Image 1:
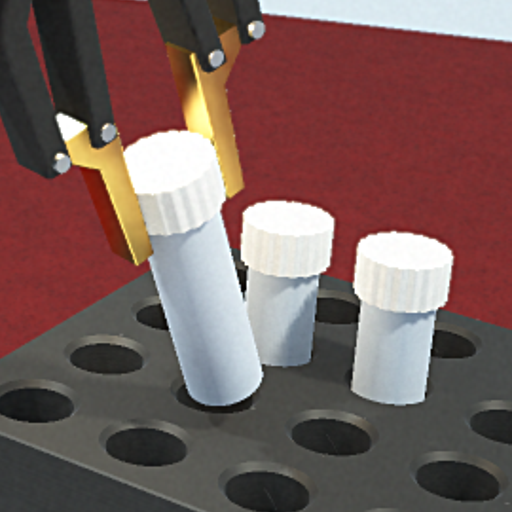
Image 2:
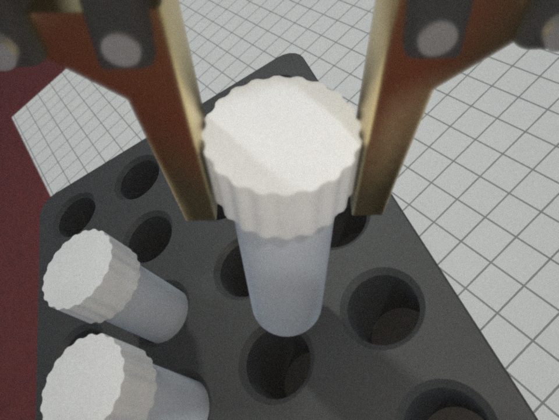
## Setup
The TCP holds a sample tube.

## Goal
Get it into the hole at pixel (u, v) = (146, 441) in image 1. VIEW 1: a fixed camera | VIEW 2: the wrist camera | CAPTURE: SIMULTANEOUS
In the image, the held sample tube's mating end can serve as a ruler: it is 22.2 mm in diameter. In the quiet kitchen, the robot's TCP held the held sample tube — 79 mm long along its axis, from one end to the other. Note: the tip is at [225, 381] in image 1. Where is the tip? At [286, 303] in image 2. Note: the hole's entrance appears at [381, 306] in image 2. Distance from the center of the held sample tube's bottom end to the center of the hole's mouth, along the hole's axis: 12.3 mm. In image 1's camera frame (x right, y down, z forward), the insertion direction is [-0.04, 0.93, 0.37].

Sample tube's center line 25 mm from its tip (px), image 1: [206, 316]
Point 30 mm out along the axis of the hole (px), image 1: [153, 346]
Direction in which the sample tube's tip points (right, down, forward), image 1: [0.26, 0.79, 0.55]
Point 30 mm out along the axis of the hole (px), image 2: [355, 269]
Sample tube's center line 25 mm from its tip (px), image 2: [285, 268]
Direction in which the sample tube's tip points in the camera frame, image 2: [0.03, 0.55, 0.84]
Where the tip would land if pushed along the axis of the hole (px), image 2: [300, 315]
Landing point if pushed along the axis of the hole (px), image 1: [222, 419]
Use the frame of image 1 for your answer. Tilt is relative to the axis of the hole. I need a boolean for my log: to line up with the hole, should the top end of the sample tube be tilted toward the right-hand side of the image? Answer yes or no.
yes
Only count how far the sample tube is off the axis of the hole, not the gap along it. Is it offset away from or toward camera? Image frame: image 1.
Away
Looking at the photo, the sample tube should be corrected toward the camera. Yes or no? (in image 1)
Yes
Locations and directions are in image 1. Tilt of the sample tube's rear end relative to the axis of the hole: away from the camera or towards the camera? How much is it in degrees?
16 degrees towards
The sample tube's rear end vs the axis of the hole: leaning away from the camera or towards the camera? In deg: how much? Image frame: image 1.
16 degrees towards
